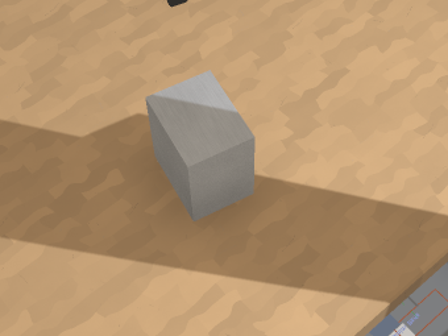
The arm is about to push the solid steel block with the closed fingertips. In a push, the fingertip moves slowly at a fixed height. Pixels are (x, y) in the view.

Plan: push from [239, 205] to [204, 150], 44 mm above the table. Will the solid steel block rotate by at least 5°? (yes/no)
no
